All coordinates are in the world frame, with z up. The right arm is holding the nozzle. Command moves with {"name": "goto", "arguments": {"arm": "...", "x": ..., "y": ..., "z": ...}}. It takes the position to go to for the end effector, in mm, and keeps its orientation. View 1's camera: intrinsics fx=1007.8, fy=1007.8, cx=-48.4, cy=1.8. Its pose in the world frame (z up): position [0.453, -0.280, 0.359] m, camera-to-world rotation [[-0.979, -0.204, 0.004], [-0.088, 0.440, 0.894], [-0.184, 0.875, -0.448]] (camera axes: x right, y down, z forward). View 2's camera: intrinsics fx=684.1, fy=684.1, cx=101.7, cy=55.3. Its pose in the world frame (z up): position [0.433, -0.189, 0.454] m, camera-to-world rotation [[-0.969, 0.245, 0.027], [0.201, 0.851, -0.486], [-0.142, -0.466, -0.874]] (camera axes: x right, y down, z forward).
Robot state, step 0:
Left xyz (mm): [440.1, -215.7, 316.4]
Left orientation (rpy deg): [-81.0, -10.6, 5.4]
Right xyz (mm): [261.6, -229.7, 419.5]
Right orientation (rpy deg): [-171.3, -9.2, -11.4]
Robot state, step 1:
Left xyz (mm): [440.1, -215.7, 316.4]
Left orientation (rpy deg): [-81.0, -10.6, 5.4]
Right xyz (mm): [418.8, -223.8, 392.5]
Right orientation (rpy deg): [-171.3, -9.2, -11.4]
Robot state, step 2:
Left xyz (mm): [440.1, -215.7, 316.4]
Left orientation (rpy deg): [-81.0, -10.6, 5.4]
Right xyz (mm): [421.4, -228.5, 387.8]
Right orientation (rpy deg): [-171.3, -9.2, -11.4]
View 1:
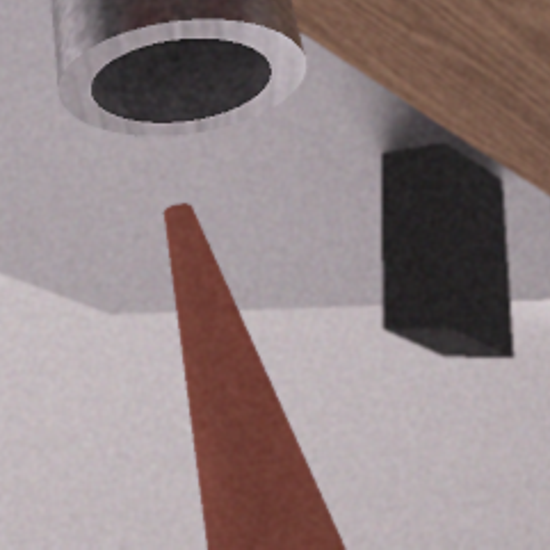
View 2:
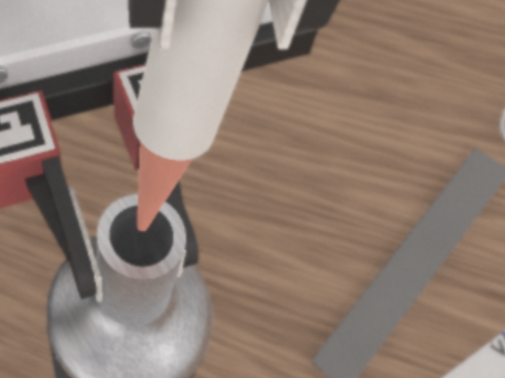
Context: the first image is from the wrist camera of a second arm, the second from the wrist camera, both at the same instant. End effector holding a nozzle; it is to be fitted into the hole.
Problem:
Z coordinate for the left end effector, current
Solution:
316.4 mm
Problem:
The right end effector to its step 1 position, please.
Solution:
{"name": "goto", "arguments": {"arm": "right", "x": 418.8, "y": -223.8, "z": 392.5}}
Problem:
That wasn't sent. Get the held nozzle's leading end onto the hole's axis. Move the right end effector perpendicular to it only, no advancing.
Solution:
{"name": "goto", "arguments": {"arm": "right", "x": 420.7, "y": -230.1, "z": 387.5}}
